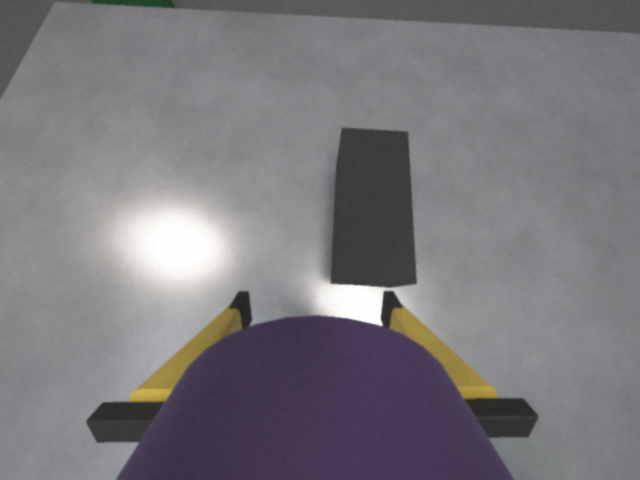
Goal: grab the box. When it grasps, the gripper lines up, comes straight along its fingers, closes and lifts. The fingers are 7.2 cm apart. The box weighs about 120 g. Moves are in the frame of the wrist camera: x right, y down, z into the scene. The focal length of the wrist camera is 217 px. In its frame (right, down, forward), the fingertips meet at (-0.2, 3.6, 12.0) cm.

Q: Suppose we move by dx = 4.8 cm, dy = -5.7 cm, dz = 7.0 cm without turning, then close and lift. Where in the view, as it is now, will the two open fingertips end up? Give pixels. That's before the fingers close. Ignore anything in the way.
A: (331, 215) and (413, 215)

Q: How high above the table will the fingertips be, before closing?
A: 4.3 cm

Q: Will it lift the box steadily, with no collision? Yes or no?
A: Yes

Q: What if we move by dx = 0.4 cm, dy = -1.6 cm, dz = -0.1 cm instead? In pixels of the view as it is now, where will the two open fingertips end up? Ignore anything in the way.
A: (257, 276) and (388, 276)

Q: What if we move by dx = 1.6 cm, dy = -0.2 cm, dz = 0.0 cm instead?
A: (280, 302) and (410, 302)

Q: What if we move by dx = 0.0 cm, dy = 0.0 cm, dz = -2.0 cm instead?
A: (237, 318) and (393, 318)

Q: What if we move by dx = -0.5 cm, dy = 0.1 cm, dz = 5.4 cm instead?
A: (266, 286) and (356, 286)
